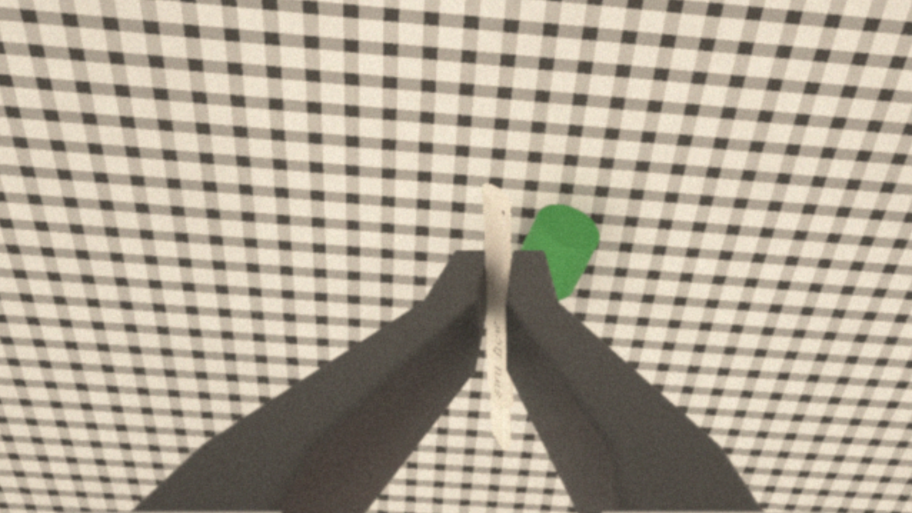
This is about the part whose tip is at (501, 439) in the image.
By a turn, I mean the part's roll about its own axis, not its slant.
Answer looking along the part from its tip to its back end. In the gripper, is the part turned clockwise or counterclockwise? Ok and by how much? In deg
Clockwise, 25.7°

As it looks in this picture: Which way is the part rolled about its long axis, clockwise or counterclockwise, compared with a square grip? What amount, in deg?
Counterclockwise, 25.7°

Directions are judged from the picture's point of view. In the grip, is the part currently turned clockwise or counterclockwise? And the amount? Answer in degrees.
Counterclockwise, 25.7°

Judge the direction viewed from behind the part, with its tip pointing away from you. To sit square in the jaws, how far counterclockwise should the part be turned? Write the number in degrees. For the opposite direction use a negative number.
-25.7
